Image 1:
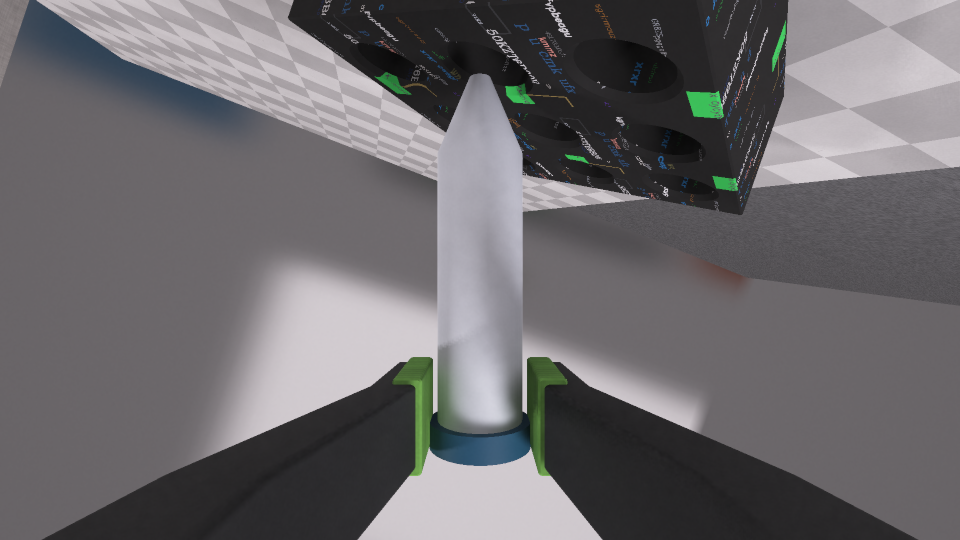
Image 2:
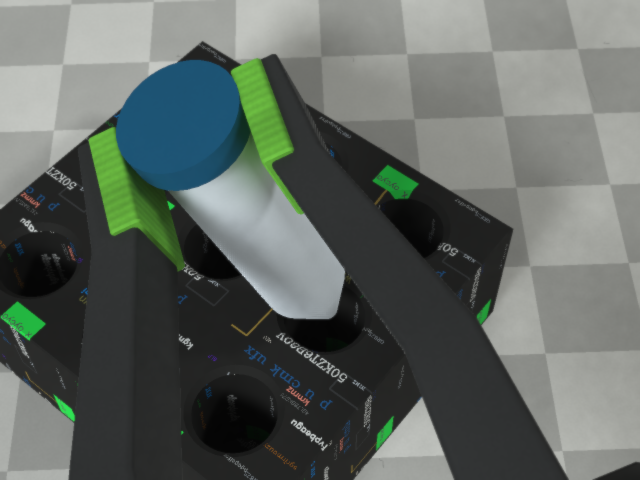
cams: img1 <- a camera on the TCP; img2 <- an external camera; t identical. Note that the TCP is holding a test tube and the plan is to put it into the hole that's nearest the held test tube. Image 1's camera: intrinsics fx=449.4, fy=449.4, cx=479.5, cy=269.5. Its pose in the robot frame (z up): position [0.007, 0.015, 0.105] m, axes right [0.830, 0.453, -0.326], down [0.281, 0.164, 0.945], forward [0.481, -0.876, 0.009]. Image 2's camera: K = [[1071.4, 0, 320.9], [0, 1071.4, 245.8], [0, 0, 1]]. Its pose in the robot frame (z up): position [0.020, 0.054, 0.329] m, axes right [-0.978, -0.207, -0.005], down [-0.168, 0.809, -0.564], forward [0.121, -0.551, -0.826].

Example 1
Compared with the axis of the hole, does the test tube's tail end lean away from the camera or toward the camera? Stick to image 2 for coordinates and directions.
Toward
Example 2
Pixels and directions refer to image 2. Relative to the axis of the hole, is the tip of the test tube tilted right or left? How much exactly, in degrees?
Right, 18°
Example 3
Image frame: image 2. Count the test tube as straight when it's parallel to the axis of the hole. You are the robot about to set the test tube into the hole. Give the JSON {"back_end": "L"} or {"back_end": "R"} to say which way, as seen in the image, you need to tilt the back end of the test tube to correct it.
{"back_end": "R"}
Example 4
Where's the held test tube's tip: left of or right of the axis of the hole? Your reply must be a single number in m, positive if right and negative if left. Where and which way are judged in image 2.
0.001
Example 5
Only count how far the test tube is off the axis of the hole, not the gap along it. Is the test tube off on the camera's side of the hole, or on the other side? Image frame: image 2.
the camera's side
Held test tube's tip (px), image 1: (479, 78)
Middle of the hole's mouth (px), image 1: (485, 70)
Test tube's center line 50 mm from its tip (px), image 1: (479, 251)
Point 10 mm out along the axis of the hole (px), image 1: (474, 103)
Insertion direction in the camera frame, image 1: [0.33, -0.95, -0.01]
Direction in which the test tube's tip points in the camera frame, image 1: [0.00, -1.00, 0.00]
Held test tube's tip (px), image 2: (327, 309)
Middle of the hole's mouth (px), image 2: (324, 312)
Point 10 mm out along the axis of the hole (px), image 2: (324, 295)
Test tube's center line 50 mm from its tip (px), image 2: (267, 232)
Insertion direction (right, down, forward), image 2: [0.01, 0.56, 0.83]
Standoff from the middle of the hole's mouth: 0.003 m
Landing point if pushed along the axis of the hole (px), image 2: (327, 314)
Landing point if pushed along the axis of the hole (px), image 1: (483, 68)
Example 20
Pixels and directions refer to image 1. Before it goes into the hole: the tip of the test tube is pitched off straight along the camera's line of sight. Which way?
Away from the lens
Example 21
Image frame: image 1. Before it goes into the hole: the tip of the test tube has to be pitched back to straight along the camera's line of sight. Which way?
Toward the lens
